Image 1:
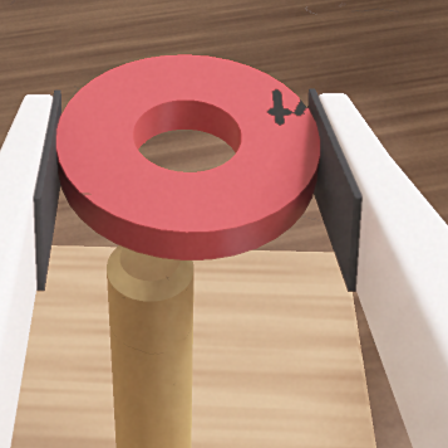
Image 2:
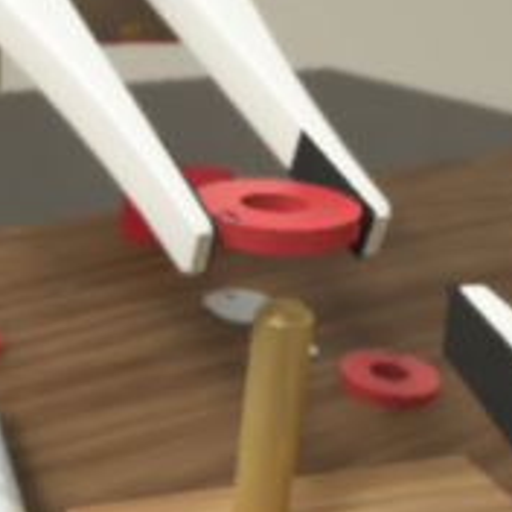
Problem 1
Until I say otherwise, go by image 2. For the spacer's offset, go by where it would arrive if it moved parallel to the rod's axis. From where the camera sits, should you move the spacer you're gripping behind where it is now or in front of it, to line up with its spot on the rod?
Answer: Behind

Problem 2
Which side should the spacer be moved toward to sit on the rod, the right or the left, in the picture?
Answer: right

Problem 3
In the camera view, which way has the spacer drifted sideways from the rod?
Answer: To the left
